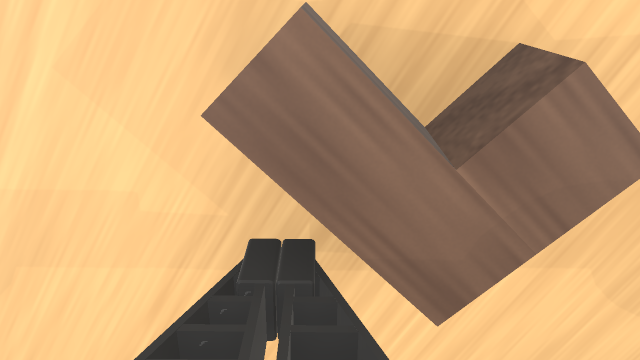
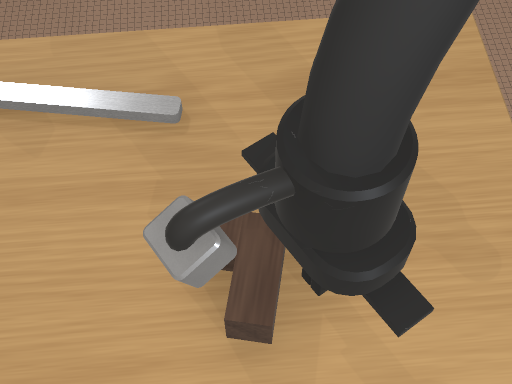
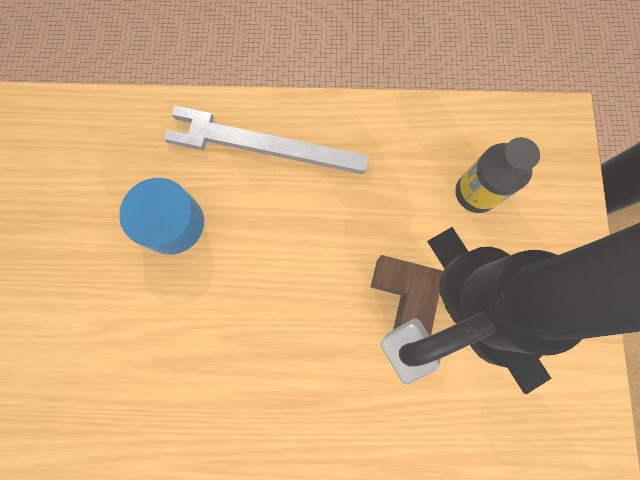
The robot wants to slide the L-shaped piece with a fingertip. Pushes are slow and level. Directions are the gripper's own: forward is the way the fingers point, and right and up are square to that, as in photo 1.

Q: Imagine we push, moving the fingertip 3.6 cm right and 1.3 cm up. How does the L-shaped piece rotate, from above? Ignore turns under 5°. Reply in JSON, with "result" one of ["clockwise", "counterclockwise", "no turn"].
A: {"result": "counterclockwise"}

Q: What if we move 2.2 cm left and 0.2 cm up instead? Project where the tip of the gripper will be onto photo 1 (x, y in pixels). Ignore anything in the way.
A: (202, 257)

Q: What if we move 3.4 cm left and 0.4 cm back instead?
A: (156, 272)

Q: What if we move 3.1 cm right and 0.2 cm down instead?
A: (393, 274)
